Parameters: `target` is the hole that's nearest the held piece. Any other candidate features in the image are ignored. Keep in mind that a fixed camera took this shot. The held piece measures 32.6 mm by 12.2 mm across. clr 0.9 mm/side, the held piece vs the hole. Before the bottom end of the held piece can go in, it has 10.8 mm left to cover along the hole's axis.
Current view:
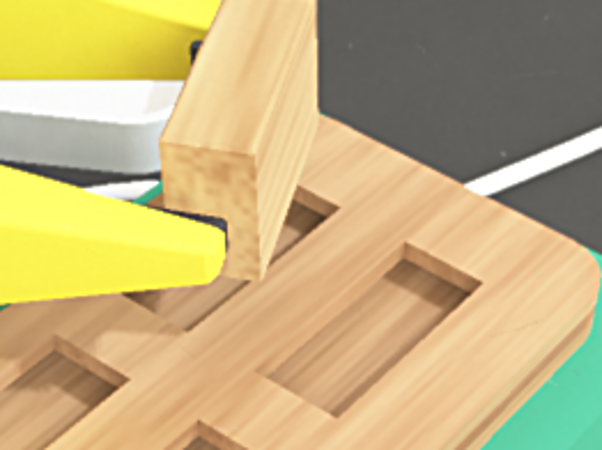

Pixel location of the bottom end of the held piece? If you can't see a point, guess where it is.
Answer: (247, 197)

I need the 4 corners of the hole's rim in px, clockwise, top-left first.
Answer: (110, 288), (267, 168), (341, 207), (188, 332)

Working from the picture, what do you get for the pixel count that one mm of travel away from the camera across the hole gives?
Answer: 4.6

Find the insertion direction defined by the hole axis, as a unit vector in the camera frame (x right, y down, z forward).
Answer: [-0.07, 0.68, 0.73]

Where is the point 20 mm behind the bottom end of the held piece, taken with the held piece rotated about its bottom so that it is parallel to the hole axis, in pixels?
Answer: (247, 76)

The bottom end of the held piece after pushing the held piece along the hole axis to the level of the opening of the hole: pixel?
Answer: (247, 256)

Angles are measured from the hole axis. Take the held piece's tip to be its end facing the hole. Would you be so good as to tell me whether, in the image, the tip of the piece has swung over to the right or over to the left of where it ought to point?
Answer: It has swung 2.4° over to the right.

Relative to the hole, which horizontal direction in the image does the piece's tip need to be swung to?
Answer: Left

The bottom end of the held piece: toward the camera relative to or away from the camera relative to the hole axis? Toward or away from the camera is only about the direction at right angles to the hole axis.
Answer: Toward

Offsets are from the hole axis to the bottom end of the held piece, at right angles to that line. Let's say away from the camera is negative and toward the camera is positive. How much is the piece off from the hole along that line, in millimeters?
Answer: +2 mm

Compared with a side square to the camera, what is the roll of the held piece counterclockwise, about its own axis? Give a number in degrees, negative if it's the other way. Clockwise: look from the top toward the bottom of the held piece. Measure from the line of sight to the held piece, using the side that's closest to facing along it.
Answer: -16.7

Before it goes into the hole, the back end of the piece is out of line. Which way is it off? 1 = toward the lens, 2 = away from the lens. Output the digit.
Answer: 1

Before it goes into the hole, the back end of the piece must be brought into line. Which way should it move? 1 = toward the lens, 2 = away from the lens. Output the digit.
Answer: 2

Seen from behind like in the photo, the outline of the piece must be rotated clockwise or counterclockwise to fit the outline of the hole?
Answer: clockwise

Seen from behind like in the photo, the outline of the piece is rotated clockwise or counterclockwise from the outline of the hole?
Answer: counterclockwise
